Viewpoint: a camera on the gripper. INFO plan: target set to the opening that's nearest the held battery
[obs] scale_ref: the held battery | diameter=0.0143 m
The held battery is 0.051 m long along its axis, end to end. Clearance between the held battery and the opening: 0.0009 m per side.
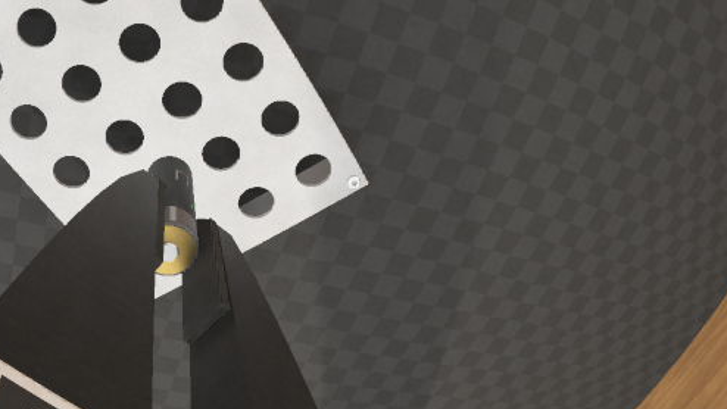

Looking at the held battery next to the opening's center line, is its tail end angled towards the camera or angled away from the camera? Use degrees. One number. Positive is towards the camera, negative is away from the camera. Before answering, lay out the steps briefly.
If it were straight, the held battery would be seen about 29° from end-on
It's seen about 20° from end-on
Its tail end leans 29 - 20 = 9° towards the camera, so its tip points away from the camera
So: +9
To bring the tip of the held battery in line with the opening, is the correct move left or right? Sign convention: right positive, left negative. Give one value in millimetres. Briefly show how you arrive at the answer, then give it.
Tip at (169, 177), opening at (182, 100)
Gap along the axis ≈ 55.3 mm
Pushed straight in, it lands at (172, 110)
Its miss has a component of 9.0 px left
Scale that way ≈ 2.53 px/mm
Offset = 9.0 / 2.53 = 3.6 mm
So: +3.6
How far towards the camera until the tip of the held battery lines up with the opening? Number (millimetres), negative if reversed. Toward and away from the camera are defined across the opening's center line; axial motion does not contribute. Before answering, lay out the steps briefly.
Tip at (169, 177), opening at (182, 100)
Gap along the axis ≈ 55.3 mm
Pushed straight in, it lands at (172, 110)
Its miss has a component of 10.1 px away from the camera
Scale that way ≈ 2.34 px/mm
Offset = 10.1 / 2.34 = 4.3 mm
So: +4.3
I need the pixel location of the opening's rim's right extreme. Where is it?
(202, 101)
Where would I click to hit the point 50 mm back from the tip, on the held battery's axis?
(168, 250)
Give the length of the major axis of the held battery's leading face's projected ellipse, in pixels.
46 px
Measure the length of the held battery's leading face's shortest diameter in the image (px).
43 px
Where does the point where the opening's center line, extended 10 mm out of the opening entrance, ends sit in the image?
(182, 110)
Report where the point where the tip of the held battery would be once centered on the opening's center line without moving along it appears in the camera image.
(181, 165)
